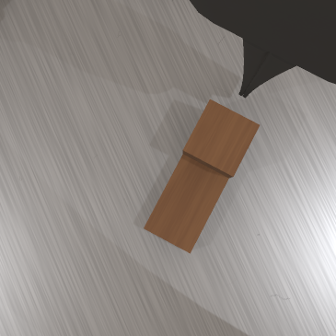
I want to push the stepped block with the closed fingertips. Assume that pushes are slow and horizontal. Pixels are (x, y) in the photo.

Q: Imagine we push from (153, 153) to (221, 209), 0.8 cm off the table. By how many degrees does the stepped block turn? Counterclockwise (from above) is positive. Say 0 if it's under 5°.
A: 48
